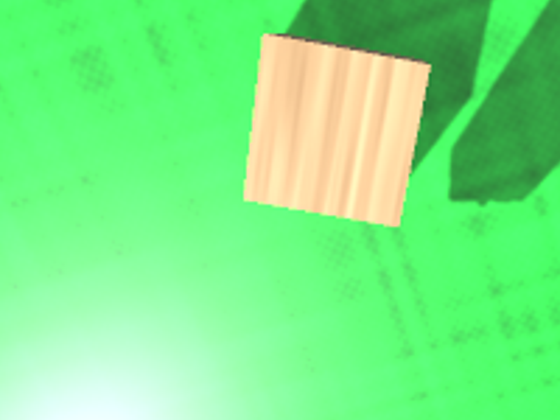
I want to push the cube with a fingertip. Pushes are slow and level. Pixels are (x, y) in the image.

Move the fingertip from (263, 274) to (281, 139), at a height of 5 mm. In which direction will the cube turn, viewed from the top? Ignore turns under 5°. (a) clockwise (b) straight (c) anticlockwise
a
